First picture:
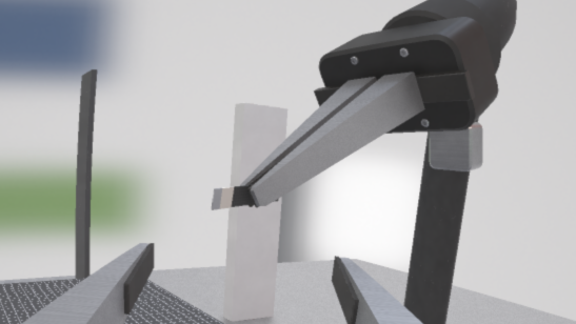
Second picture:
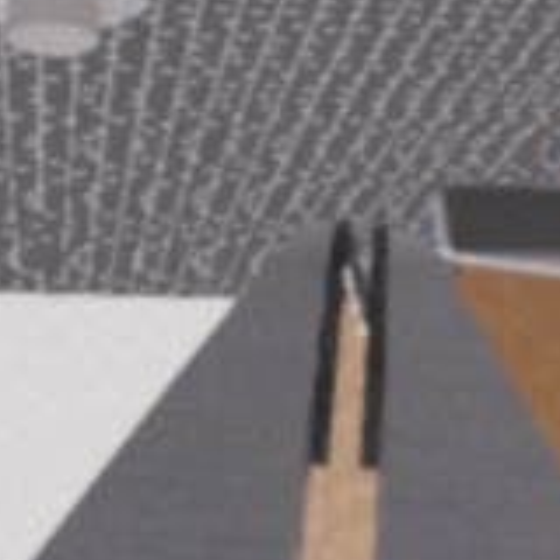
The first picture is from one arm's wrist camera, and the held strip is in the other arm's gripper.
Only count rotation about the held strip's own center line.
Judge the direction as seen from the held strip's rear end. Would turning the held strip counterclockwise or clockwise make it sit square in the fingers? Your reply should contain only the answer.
clockwise

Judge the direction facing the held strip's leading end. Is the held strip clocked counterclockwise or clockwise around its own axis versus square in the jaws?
clockwise

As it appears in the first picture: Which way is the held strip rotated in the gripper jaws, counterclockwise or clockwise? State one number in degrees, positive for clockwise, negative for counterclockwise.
18

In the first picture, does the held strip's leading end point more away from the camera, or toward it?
toward
